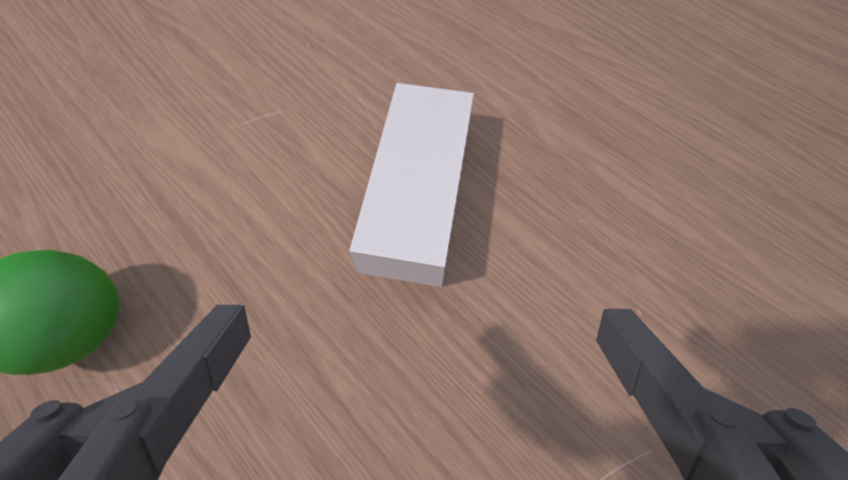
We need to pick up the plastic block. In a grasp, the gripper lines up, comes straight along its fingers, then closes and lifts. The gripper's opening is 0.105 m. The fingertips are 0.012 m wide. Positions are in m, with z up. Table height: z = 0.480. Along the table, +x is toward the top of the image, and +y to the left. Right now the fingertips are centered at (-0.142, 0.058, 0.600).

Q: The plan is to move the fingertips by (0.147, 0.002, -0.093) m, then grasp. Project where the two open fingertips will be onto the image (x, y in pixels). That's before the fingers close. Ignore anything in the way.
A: (342, 137) and (499, 138)

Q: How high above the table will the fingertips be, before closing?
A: 0.027 m

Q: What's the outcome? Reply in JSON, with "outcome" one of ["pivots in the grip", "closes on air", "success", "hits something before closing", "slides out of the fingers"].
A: {"outcome": "success"}
